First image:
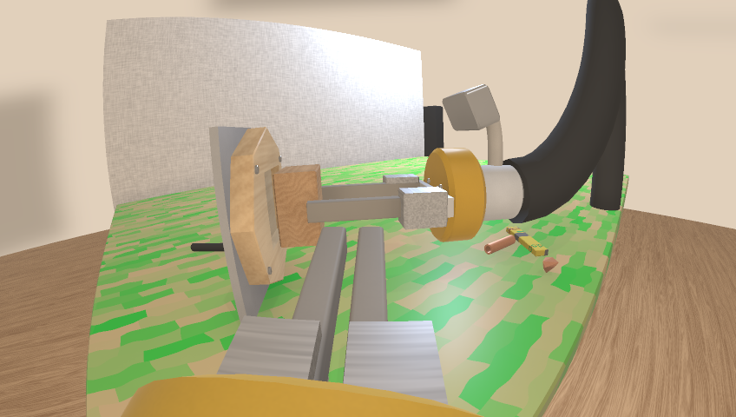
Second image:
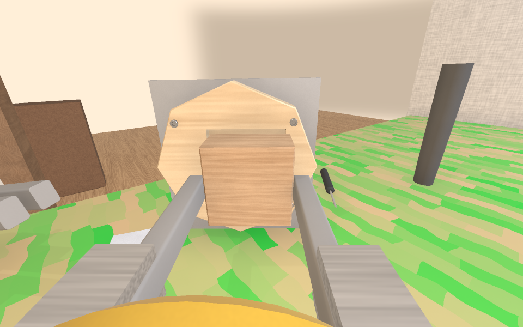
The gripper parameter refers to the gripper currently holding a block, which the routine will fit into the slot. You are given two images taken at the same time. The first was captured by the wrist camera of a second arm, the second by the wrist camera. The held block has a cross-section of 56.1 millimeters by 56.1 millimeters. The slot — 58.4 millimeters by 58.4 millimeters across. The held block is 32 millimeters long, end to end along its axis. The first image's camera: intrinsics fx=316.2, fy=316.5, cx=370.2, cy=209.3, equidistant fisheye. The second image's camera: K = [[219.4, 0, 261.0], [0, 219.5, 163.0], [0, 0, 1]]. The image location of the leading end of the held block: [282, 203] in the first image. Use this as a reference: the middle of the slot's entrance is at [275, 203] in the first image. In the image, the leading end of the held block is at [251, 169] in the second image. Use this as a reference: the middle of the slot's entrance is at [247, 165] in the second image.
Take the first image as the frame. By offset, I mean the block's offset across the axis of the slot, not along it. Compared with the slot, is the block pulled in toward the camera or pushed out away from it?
Pushed out
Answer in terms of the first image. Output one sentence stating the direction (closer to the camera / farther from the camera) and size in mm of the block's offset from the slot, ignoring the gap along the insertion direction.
The block is 3.5 mm farther from the camera.
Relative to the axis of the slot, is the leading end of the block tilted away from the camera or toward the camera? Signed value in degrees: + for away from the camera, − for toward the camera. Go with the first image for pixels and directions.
0
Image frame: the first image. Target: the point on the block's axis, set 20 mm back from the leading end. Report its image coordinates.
[306, 202]
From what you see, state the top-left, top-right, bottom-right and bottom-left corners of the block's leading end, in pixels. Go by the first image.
[272, 175], [284, 167], [290, 226], [280, 246]
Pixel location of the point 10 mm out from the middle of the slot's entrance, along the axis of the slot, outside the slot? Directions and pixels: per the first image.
[287, 203]
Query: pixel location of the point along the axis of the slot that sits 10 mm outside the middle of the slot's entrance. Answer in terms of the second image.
[246, 171]
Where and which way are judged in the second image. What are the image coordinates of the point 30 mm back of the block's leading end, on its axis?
[248, 188]
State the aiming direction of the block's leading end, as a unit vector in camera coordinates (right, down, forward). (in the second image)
[0.02, -0.38, 0.92]
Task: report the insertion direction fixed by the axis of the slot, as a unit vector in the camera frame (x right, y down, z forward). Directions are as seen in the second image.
[0.02, -0.38, 0.92]
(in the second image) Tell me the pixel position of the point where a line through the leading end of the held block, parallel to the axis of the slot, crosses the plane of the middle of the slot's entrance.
[251, 167]
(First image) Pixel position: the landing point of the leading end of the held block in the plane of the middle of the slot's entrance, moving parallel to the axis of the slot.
[276, 204]
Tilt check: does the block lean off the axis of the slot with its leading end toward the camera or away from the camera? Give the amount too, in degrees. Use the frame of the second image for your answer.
0°
